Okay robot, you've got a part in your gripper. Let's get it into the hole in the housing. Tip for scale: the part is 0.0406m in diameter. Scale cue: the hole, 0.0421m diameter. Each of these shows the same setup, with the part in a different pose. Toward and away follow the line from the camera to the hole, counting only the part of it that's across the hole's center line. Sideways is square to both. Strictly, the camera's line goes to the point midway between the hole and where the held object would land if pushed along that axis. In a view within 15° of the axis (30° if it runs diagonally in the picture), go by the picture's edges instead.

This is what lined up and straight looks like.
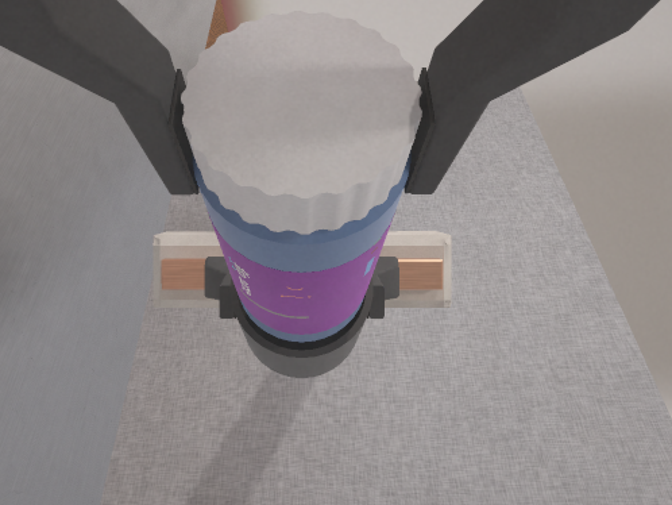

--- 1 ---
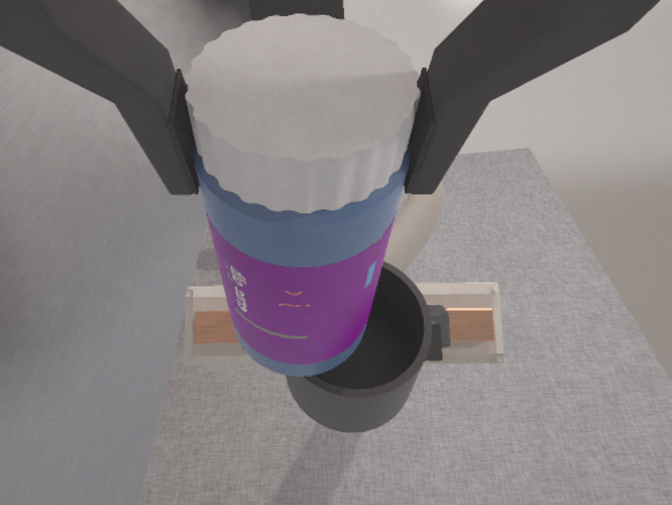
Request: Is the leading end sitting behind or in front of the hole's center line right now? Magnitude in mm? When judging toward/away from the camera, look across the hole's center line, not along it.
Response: 0.7 mm behind
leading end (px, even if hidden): [299, 311]
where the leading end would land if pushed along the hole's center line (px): [299, 315]

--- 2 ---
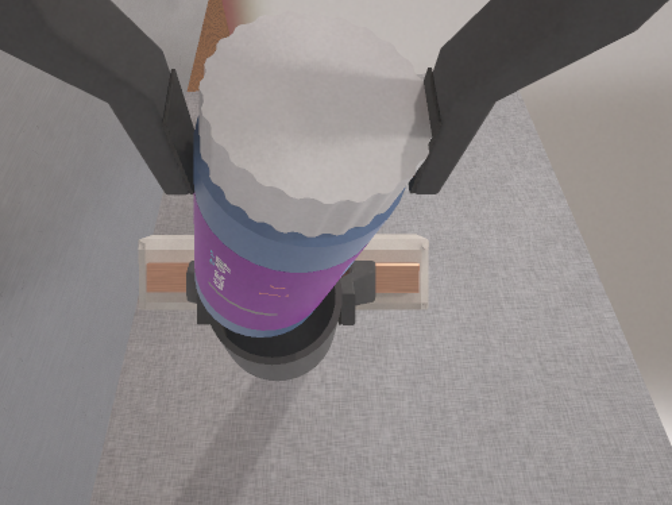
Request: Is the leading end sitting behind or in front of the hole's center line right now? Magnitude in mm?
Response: 2.8 mm behind
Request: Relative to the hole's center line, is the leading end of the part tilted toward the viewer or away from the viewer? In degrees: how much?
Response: 2° away
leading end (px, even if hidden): [260, 273]
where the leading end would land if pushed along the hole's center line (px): [263, 287]

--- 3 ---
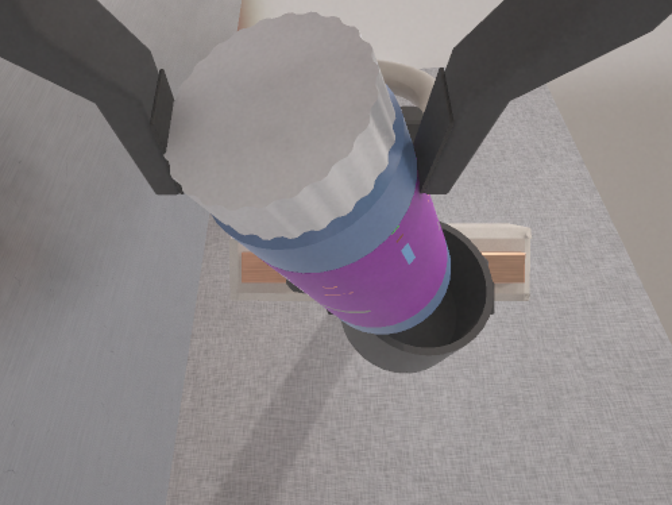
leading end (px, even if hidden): [383, 269]
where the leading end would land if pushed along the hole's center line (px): [379, 277]

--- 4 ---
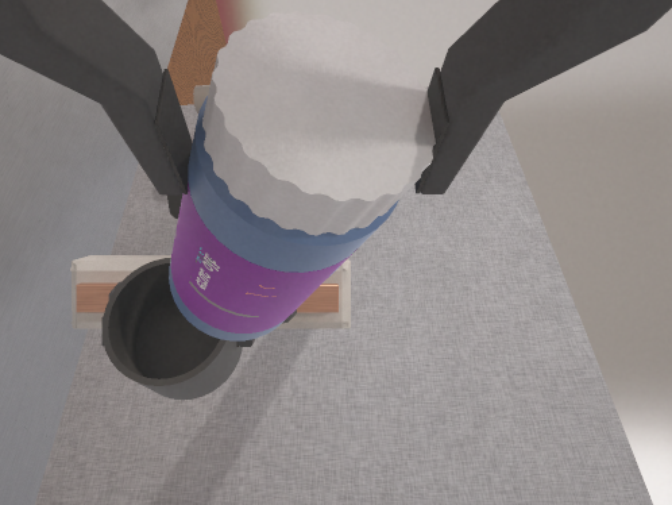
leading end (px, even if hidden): [235, 276]
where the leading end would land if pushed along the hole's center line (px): [244, 303]

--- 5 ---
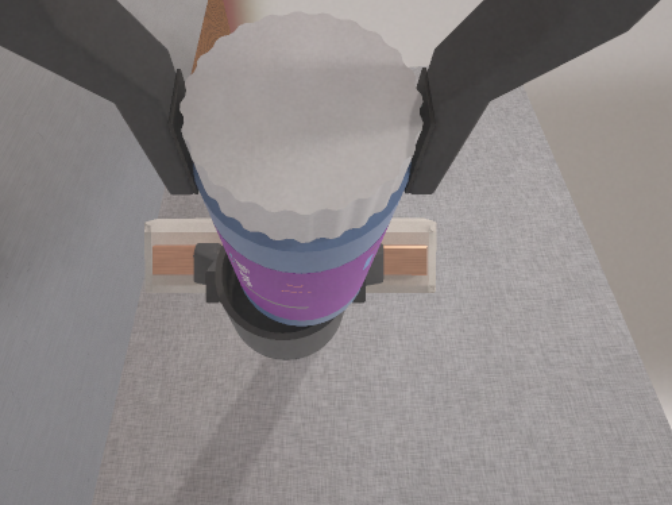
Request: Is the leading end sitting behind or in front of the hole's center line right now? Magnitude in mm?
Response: 0.9 mm in front
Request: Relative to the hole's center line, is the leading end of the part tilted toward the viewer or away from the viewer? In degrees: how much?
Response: 3° away
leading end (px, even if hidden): [301, 263]
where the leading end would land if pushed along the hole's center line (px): [301, 271]

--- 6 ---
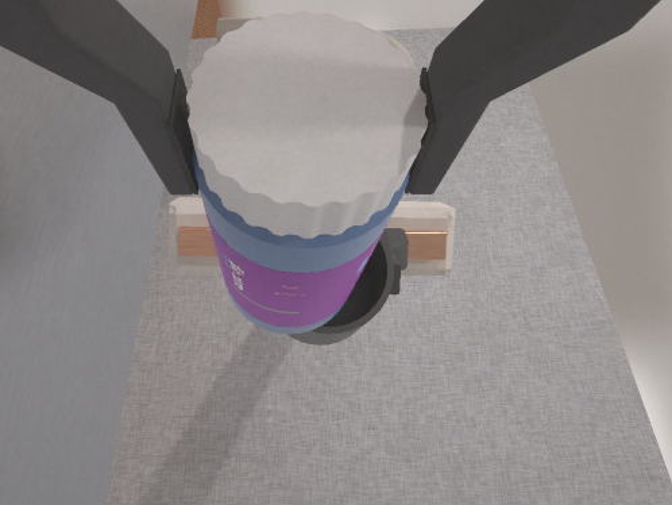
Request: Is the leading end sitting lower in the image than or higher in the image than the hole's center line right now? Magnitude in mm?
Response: 5.3 mm lower
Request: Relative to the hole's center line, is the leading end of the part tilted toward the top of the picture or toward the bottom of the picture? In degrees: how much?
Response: 5° down
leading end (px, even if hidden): [288, 270]
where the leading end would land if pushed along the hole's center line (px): [287, 280]
